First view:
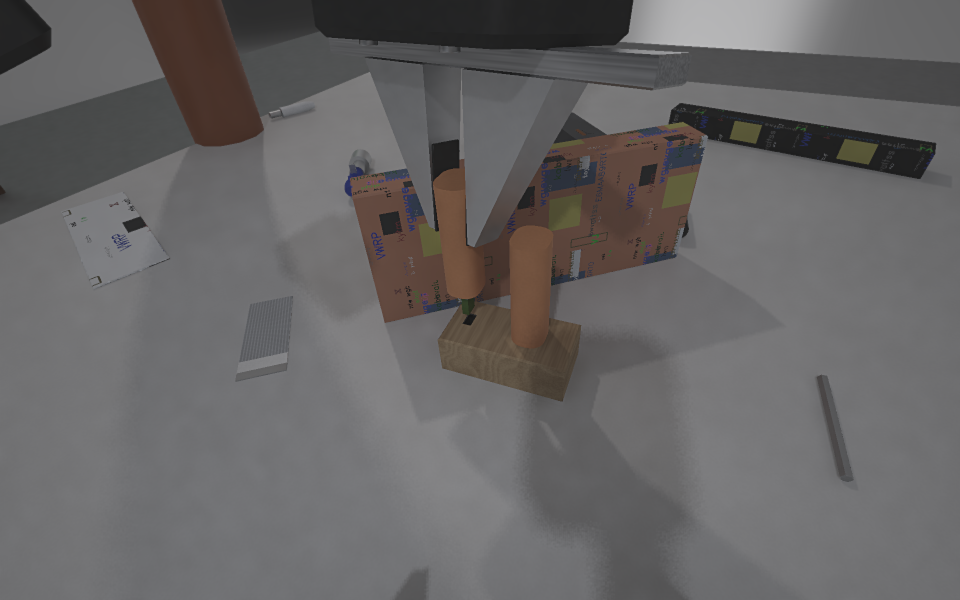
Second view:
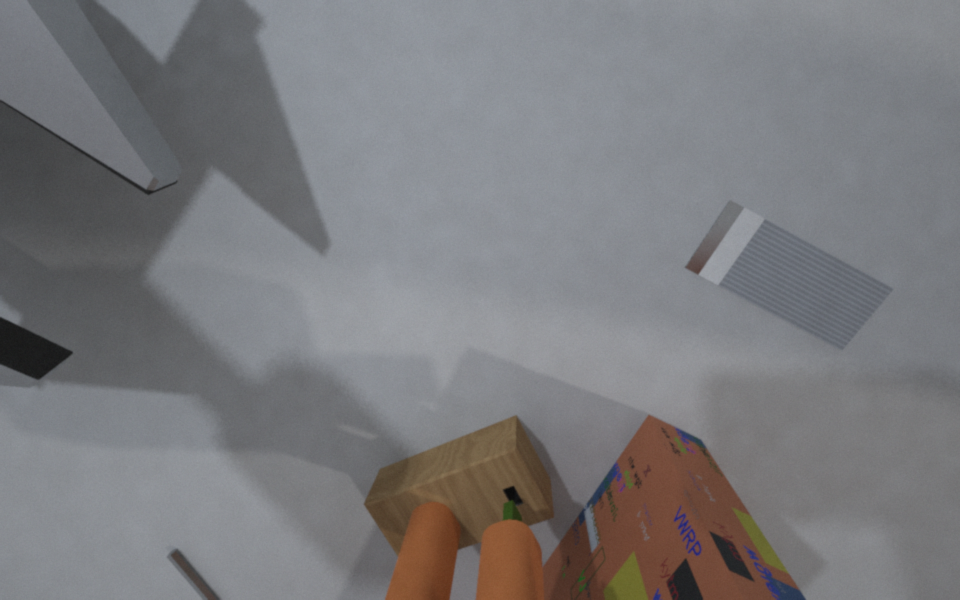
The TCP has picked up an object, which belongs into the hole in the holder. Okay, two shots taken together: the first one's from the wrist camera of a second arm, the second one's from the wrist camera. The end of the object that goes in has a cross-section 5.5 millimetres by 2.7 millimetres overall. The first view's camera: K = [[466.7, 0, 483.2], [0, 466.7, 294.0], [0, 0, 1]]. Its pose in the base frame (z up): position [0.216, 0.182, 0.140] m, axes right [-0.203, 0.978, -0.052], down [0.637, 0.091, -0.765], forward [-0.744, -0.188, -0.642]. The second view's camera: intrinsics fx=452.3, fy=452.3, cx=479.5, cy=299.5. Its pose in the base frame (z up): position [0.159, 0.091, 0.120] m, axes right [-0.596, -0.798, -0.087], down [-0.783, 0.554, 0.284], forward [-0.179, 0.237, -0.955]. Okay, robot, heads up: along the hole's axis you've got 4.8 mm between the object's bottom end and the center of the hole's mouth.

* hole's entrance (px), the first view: (469, 319)
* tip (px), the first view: (468, 310)
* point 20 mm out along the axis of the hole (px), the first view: (465, 278)
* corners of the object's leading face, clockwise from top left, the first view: (468, 304), (474, 306), (469, 315), (462, 313)
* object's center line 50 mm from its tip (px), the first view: (457, 190)
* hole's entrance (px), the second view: (513, 496)
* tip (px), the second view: (512, 509)
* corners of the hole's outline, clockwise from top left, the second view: (503, 490), (513, 486), (522, 503), (512, 506)
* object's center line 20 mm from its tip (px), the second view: (511, 574)
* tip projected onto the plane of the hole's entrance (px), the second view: (513, 496)
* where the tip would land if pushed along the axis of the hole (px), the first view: (469, 319)
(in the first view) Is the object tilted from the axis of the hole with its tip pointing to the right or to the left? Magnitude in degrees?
0 degrees
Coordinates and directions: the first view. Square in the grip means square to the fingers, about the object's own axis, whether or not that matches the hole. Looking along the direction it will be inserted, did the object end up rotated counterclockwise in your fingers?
Yes
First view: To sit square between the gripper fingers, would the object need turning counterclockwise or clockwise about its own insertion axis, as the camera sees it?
Clockwise
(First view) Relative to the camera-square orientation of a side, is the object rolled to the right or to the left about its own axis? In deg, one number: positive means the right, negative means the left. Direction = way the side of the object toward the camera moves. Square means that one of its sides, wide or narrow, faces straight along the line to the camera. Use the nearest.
-27
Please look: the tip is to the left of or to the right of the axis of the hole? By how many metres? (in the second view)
0.000 m
